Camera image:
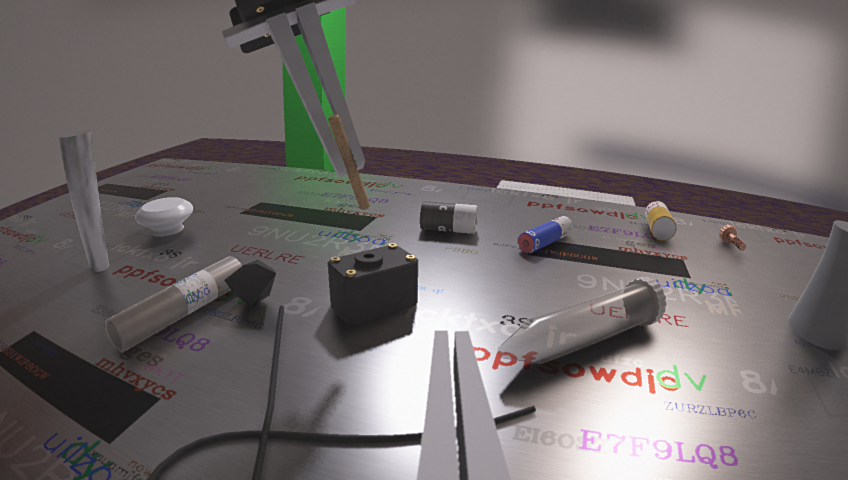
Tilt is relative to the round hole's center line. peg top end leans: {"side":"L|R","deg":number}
{"side":"L","deg":17}
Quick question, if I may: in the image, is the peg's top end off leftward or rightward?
It is off 17° leftward.
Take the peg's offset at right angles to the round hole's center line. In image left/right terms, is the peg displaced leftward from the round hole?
Yes
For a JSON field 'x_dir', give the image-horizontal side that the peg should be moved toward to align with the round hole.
right
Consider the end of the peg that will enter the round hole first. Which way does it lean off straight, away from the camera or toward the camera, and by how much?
Away from the camera, 8°
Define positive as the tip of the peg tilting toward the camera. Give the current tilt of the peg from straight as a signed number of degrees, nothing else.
-8
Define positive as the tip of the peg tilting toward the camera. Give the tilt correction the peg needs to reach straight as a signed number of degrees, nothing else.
8
